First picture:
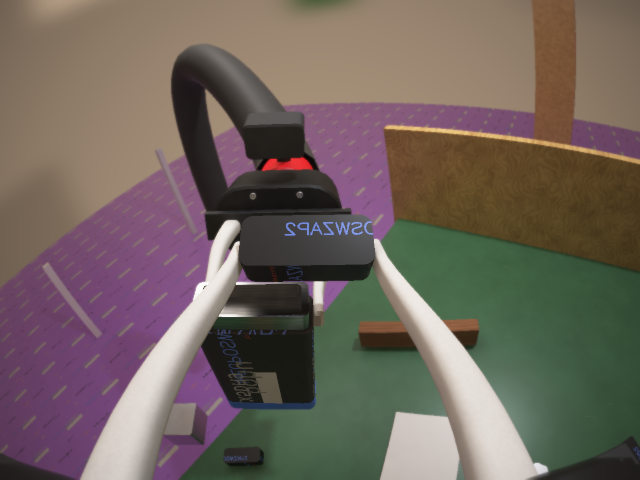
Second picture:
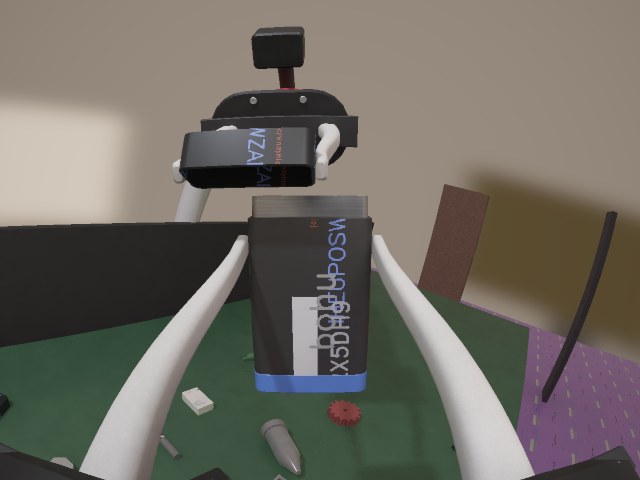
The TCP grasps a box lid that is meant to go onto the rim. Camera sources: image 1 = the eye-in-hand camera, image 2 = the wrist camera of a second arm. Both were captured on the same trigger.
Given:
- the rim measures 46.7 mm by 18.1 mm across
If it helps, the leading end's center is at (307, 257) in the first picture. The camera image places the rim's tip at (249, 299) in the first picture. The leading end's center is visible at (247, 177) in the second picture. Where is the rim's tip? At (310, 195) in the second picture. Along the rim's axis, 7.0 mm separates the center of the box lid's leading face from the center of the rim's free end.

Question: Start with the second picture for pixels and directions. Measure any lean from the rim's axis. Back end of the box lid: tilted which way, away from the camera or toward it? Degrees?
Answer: Away from the camera, 19.9°

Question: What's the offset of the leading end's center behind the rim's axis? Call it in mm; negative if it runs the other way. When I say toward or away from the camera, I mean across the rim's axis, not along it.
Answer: -13.7

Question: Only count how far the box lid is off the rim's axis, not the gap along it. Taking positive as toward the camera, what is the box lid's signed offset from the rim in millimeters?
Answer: +13.7 mm

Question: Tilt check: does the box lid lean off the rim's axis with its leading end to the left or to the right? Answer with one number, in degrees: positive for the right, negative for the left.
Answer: -2.1

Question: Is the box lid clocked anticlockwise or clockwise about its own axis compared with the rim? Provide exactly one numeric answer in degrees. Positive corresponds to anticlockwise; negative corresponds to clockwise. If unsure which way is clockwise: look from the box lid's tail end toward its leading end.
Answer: -0.5
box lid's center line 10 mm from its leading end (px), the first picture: (306, 245)
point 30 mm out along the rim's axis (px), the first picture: (237, 240)
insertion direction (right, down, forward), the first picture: [0.00, 0.77, 0.64]
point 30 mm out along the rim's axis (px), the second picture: (310, 124)
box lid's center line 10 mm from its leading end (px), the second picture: (249, 153)
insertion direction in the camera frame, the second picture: [0.00, 0.99, 0.14]
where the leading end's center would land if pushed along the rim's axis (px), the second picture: (247, 196)
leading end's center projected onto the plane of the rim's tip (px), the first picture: (307, 269)

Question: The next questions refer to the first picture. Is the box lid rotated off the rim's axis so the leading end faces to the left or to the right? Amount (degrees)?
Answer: right, 2.8 degrees

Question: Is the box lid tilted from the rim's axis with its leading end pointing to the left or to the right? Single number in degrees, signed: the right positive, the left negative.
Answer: 2.8
